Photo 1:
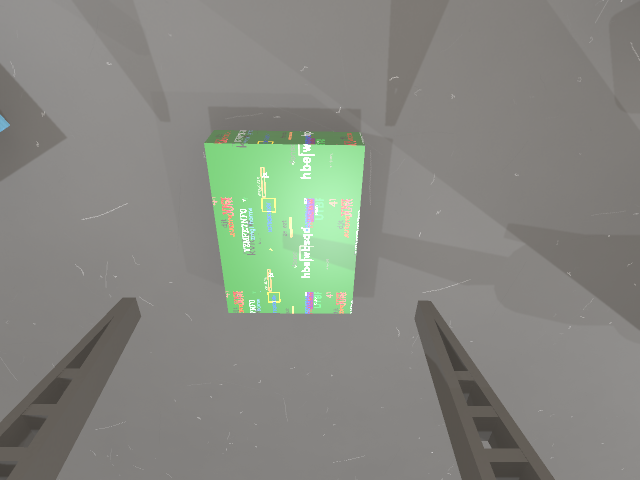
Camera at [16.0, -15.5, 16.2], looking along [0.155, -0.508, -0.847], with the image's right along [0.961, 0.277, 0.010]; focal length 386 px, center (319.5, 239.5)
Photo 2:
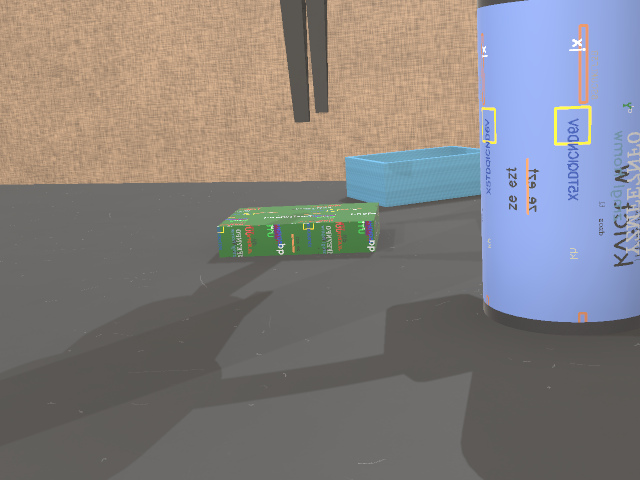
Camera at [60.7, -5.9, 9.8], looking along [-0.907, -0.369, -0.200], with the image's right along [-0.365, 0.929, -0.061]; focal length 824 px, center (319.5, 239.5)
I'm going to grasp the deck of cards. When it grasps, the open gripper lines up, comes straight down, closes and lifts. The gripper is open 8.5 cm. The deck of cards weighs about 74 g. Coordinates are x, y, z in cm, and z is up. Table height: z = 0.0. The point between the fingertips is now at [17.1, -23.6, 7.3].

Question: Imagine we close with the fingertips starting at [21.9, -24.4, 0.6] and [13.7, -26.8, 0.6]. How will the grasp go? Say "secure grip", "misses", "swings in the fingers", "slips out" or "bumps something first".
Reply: secure grip
